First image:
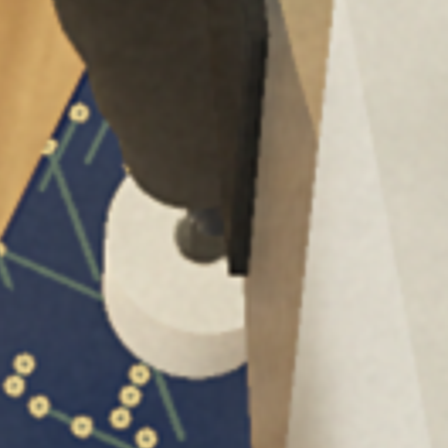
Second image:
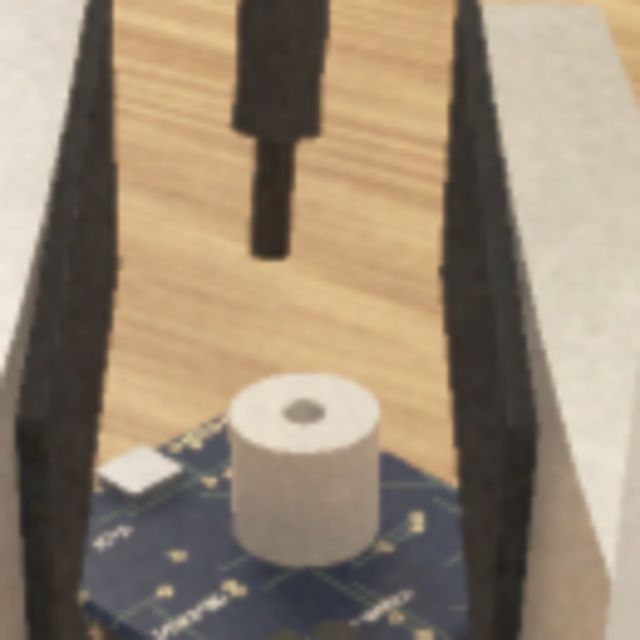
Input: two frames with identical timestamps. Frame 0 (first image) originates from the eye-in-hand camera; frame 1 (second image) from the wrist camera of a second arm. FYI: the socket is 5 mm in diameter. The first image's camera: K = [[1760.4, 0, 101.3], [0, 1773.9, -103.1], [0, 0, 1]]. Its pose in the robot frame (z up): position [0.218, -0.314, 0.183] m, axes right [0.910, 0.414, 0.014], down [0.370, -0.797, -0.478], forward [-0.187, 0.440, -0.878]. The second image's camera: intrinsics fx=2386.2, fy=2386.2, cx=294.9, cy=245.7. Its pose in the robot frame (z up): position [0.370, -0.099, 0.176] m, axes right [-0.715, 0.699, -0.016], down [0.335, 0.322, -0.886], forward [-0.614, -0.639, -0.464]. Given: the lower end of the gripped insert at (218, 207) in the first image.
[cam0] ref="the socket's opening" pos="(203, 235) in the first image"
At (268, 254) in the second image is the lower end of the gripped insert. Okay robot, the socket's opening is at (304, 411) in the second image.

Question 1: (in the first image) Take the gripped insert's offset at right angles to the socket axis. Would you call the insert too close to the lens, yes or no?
Yes
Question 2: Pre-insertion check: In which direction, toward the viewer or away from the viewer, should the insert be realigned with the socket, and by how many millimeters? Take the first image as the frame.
Away from the viewer, 4.0 mm
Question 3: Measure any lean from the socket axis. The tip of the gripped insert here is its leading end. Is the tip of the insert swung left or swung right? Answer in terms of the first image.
It's swung right.
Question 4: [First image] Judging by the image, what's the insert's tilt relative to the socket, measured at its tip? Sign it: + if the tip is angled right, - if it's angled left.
11°
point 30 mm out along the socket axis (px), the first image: (230, 106)
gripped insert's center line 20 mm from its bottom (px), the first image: (182, 109)
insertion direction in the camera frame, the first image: [-0.01, 0.48, 0.88]
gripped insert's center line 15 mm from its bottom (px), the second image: (276, 124)
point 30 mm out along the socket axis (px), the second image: (300, 175)
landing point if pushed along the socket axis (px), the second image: (272, 404)
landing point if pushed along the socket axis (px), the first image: (202, 281)
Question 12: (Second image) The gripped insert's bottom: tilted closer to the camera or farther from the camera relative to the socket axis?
closer
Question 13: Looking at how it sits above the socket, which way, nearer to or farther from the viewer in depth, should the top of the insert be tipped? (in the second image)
Toward the viewer
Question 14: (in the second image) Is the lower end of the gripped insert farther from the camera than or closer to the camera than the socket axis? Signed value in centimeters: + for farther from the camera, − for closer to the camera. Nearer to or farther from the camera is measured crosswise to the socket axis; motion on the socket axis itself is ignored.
+0.17
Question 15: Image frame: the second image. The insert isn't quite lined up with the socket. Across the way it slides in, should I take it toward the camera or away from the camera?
toward
